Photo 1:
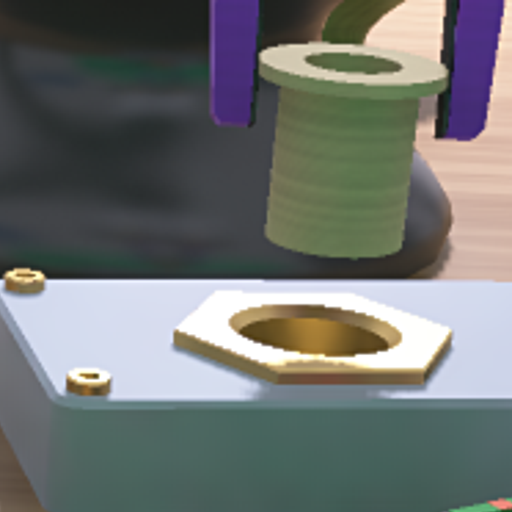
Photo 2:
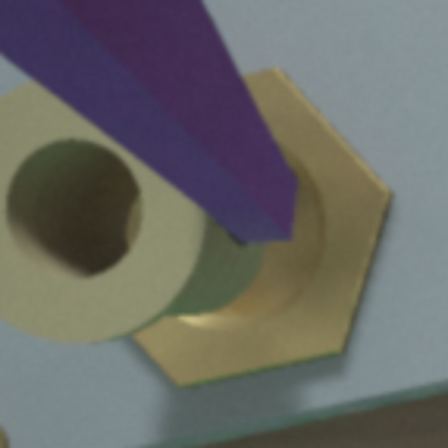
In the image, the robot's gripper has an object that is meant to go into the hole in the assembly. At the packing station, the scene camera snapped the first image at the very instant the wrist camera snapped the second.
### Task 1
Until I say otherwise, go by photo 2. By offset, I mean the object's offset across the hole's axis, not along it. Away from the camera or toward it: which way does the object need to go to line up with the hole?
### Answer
away
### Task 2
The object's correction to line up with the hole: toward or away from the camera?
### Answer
Away
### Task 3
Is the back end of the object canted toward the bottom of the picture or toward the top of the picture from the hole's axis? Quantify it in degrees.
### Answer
0°
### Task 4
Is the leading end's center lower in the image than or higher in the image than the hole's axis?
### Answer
lower
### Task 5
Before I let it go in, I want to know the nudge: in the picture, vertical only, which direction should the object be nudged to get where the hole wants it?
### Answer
Up
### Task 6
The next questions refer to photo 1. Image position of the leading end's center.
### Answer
(333, 238)
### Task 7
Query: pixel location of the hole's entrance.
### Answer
(315, 329)
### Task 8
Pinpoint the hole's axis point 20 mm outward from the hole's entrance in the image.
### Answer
(330, 193)
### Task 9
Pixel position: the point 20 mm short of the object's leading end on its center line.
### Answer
(349, 98)
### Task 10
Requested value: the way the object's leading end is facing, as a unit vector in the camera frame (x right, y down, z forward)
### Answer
[-0.05, 0.91, 0.42]
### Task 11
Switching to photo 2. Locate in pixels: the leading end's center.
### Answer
(185, 232)
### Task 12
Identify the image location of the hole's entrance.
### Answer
(226, 228)
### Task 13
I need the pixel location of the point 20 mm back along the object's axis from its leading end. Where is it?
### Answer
(98, 214)
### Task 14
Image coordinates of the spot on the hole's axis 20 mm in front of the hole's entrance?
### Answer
(152, 211)
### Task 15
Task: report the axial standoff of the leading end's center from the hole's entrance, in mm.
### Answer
13.9 mm
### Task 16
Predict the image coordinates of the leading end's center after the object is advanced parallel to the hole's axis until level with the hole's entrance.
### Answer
(233, 243)
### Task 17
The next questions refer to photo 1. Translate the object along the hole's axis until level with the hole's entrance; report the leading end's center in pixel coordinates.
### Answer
(322, 333)
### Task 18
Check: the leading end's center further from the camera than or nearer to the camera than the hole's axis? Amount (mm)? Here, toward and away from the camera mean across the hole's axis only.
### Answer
nearer, 1.7 mm
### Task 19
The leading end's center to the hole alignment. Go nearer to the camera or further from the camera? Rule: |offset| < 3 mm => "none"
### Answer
none
